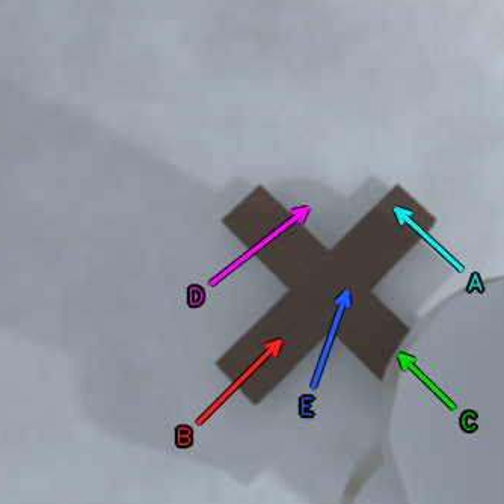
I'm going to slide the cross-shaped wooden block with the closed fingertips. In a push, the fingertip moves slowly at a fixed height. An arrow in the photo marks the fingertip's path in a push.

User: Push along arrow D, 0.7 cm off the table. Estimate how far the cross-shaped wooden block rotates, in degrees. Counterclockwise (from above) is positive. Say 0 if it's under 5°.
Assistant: -36
